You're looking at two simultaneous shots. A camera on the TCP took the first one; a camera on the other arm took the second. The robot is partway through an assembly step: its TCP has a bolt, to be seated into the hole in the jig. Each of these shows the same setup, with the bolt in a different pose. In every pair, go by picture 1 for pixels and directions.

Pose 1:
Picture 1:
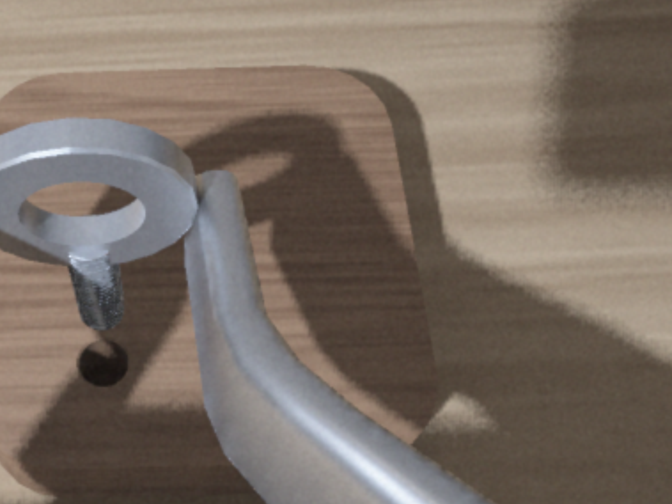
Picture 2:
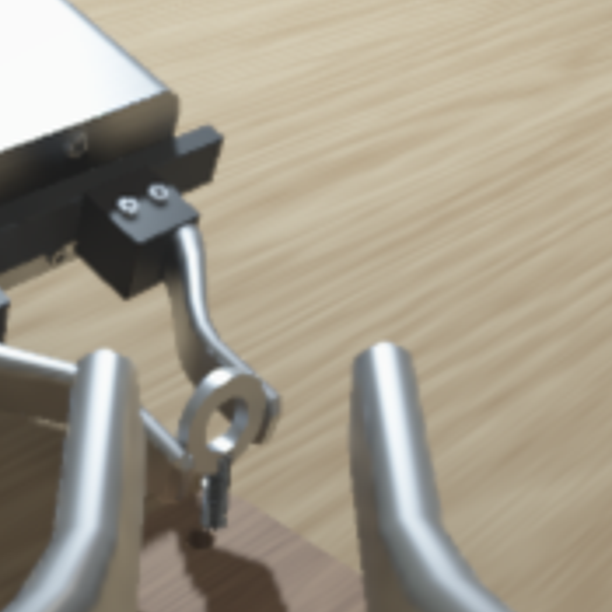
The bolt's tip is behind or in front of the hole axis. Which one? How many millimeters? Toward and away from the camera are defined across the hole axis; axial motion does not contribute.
3.6 mm behind
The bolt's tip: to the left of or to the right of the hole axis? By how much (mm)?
0.3 mm right
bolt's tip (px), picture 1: [102, 310]
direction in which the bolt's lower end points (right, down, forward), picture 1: [0.08, 0.44, 0.89]

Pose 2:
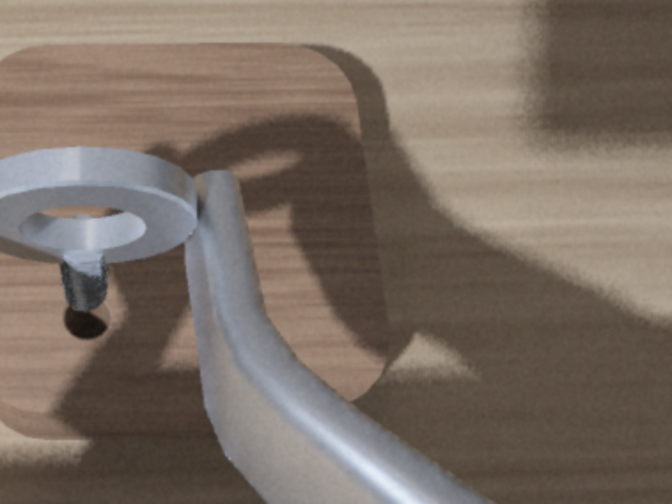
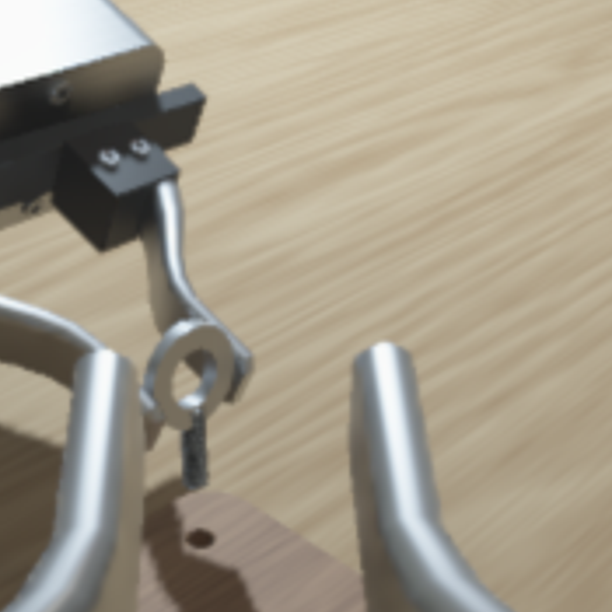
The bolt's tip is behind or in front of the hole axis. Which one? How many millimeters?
1.6 mm in front
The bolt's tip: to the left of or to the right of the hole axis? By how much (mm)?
0.2 mm left
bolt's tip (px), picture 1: [85, 290]
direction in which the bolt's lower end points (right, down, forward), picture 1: [-0.01, 0.30, 0.95]

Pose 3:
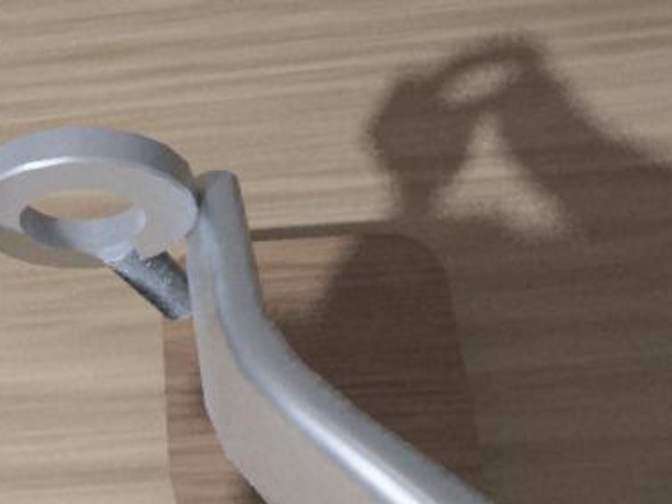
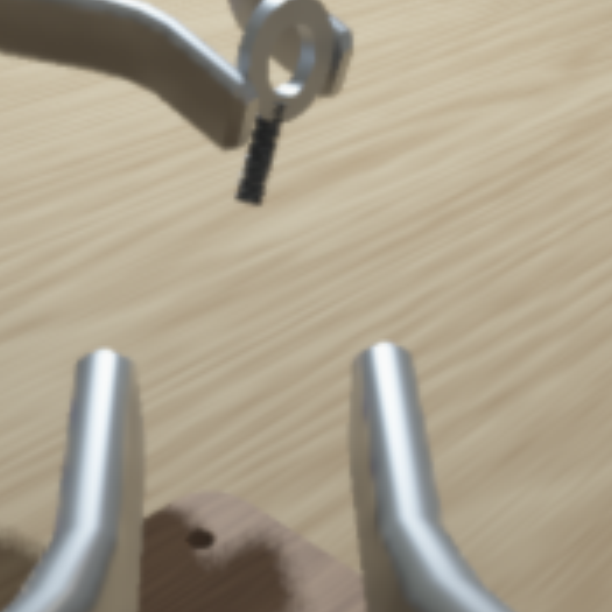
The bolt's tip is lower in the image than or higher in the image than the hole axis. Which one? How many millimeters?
0.4 mm lower
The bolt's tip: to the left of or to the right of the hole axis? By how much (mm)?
9.3 mm left
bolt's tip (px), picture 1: [180, 299]
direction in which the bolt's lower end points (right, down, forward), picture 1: [0.44, 0.37, 0.82]

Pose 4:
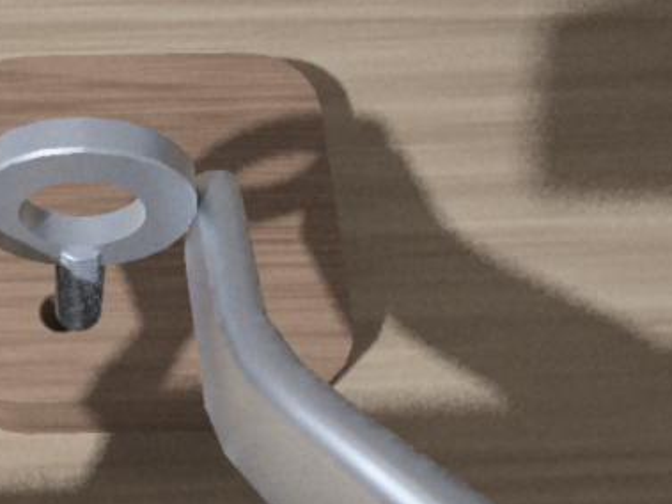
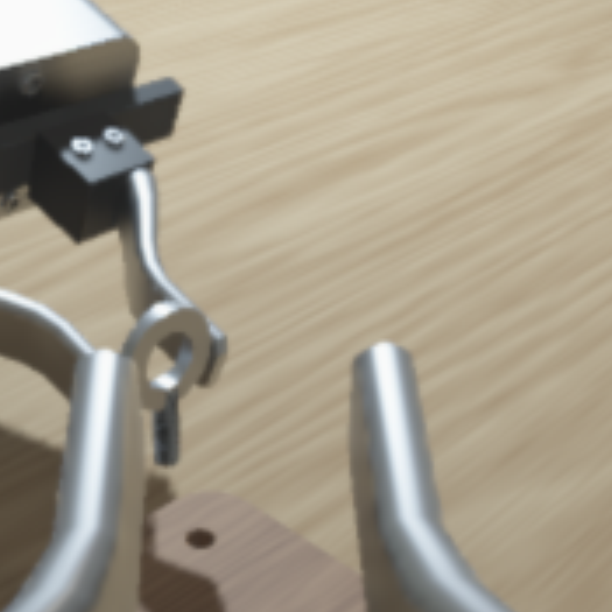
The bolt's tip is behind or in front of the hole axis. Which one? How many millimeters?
7.3 mm in front
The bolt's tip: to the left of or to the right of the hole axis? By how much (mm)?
1.9 mm right
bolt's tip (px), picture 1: [78, 311]
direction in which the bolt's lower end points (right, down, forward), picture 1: [-0.03, 0.45, 0.89]
